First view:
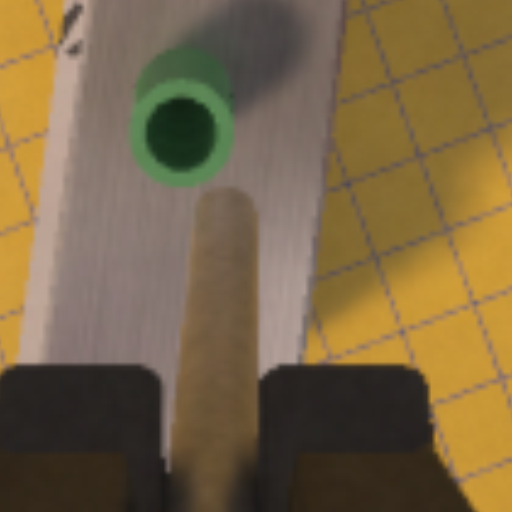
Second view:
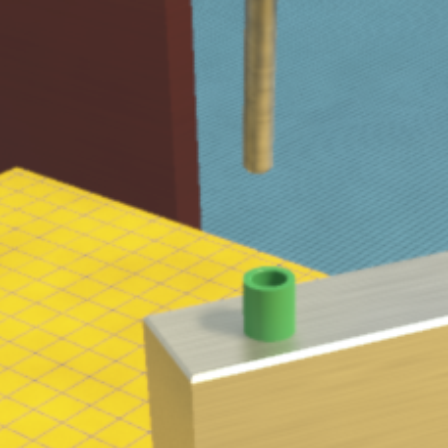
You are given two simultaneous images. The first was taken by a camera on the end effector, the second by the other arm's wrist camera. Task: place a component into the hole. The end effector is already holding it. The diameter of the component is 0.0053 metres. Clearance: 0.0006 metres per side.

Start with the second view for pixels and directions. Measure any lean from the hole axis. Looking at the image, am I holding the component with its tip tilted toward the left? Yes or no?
Yes

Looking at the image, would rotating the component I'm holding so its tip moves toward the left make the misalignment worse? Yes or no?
Yes

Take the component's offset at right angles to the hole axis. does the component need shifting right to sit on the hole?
yes

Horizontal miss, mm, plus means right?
-1.8 mm

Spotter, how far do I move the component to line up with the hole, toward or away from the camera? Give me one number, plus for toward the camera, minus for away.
+3.4 mm

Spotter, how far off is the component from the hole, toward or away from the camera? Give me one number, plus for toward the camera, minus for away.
-3.4 mm
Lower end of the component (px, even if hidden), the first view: (225, 216)
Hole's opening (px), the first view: (181, 133)
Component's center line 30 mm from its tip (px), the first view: (215, 420)
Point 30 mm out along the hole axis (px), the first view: (174, 274)
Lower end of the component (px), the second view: (257, 169)
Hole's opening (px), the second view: (269, 278)
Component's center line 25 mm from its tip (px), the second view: (260, 18)
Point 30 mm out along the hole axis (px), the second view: (267, 110)
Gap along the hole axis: 18.7 mm
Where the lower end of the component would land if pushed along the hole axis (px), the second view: (259, 269)
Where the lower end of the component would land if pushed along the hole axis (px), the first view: (223, 135)
